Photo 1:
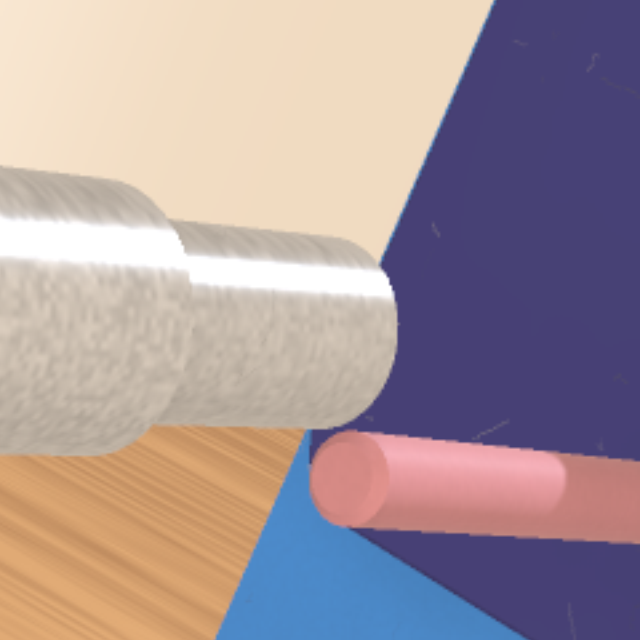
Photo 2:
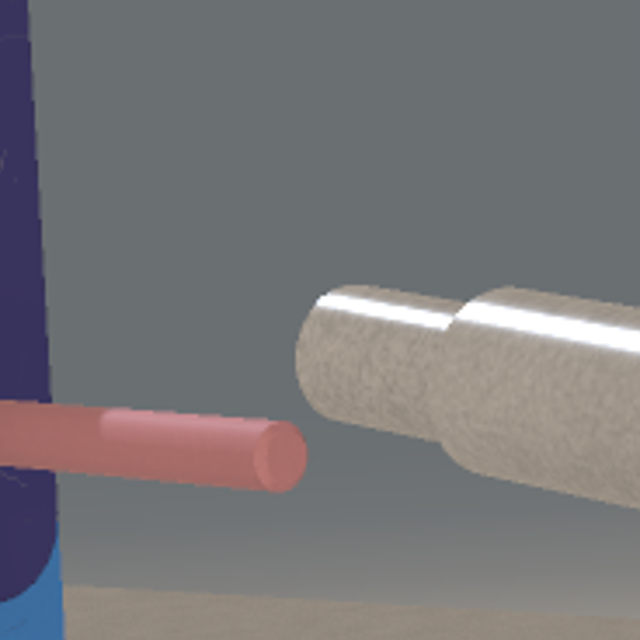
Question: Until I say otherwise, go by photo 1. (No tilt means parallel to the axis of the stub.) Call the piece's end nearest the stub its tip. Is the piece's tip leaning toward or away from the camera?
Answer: It's leaning toward the camera.

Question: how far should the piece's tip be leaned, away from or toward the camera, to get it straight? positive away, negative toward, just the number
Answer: +5°

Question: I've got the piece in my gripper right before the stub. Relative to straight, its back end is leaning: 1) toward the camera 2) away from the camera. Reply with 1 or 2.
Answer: 2

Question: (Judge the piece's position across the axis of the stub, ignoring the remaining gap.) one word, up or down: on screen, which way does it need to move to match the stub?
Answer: down

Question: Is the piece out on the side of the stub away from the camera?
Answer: No

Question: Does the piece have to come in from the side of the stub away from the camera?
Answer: No

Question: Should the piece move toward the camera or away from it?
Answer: away

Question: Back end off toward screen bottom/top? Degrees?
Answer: Toward screen bottom, 3°
